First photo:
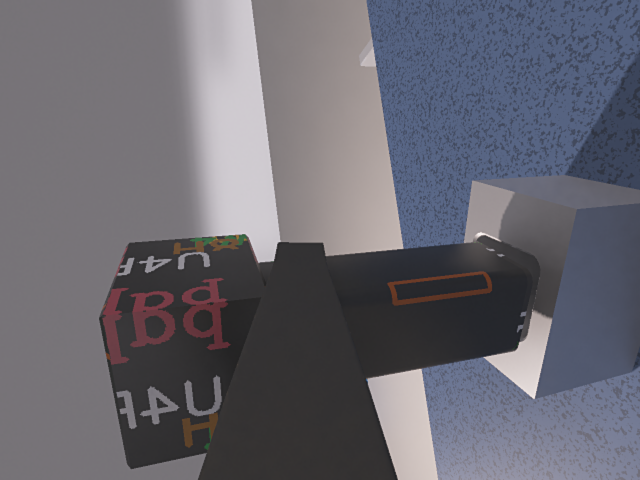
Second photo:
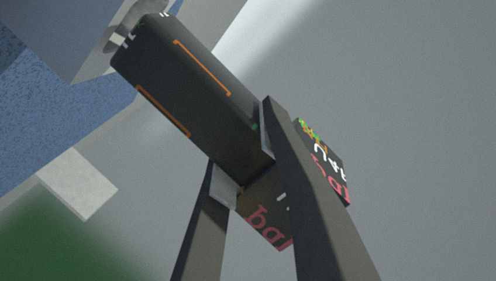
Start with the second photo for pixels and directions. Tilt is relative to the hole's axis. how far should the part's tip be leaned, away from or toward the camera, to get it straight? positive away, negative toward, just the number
+2°
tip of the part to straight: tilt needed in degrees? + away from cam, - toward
+2°
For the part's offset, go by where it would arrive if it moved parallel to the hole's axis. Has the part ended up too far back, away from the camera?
No
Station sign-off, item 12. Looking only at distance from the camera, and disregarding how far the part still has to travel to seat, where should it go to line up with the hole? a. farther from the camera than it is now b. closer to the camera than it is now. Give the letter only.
a
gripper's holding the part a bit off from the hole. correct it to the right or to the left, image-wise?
to the right
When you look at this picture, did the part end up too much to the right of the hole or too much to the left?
left
